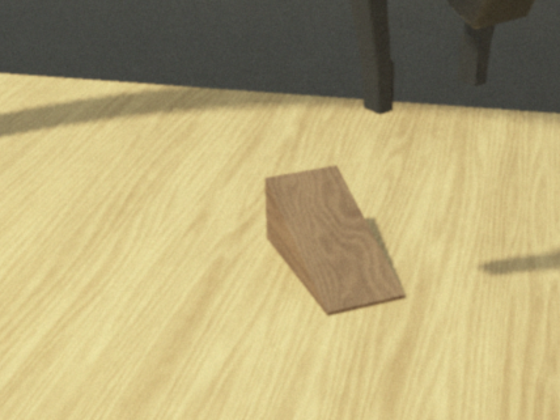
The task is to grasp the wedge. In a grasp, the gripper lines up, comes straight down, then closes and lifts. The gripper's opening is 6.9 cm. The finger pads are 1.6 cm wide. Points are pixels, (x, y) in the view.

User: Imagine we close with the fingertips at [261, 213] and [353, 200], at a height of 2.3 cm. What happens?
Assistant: It's held firmly, and lifts cleanly.
